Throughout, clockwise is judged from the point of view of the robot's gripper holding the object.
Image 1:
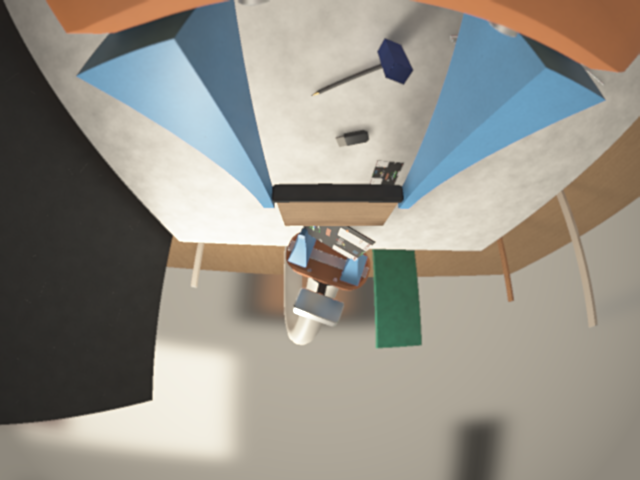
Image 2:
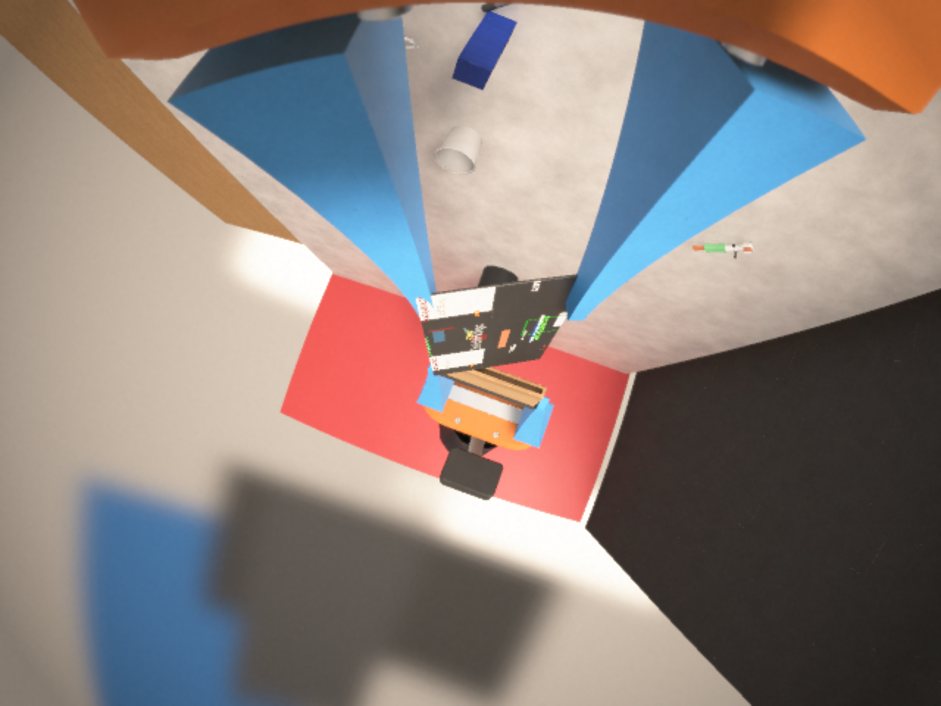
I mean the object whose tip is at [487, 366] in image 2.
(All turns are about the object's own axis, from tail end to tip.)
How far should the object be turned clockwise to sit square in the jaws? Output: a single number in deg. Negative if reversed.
10.0
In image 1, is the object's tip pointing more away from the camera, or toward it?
Toward
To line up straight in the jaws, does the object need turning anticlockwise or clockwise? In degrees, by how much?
Clockwise, 10.0°
